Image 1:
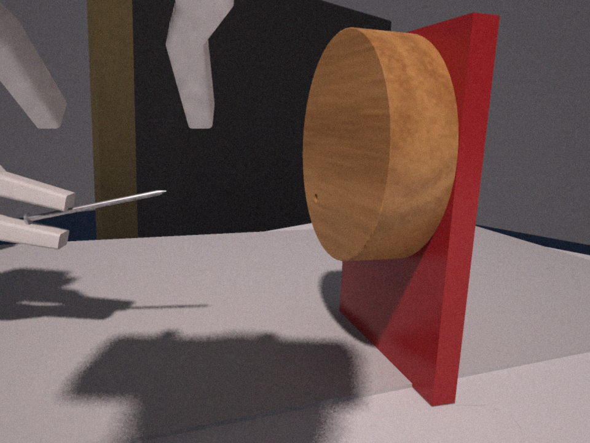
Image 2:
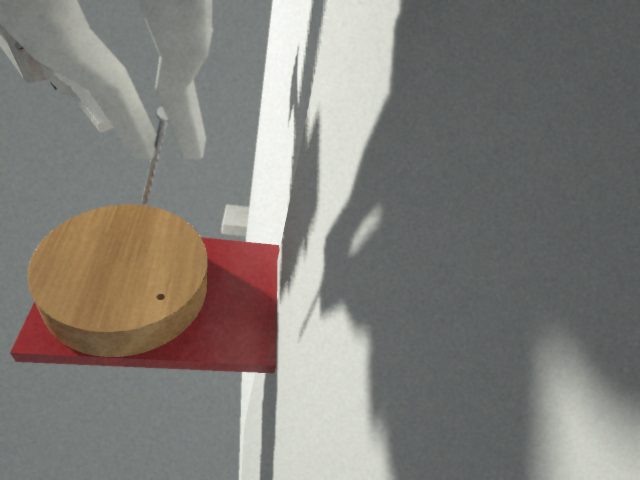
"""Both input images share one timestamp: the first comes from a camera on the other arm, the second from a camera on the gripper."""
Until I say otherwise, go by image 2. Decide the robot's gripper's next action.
Tilt the gripped workpiece's tail end 9 degrees to the left and 19 degrees away from the viewer, pivoting on its tip. Move the gripped workpiece 3.1 mm to the right and 1.2 mm toward the viewer. Then slide it straight in.
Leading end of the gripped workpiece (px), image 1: (166,191)
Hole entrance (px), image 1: (315,198)
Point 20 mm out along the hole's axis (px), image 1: (270,198)
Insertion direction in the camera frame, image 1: [0.96, -0.02, 0.29]
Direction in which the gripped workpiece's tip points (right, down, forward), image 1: [0.98, -0.20, -0.02]
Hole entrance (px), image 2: (160,296)
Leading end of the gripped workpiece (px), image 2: (143,204)
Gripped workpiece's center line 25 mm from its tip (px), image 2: (151,170)
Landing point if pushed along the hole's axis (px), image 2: (153,295)
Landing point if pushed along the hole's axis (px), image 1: (316,190)
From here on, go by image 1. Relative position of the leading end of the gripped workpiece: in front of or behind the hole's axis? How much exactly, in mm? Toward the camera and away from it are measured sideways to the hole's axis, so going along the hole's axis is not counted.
0.9 mm in front
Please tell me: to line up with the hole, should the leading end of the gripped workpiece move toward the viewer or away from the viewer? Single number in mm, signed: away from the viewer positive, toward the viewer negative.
0.9
